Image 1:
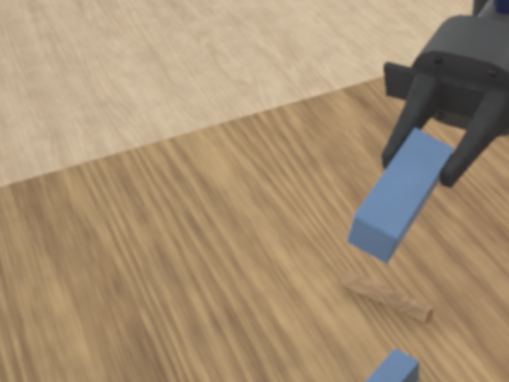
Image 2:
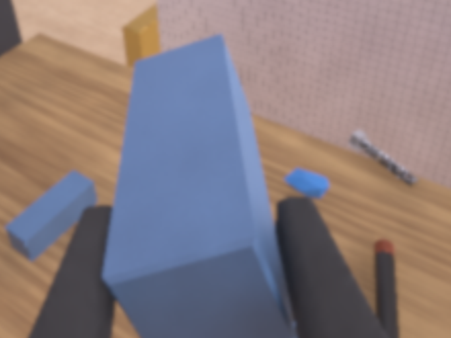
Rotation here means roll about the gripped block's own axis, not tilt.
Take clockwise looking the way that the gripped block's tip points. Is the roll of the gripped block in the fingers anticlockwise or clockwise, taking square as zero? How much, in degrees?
Anticlockwise, 18°
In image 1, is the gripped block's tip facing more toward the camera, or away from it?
Toward
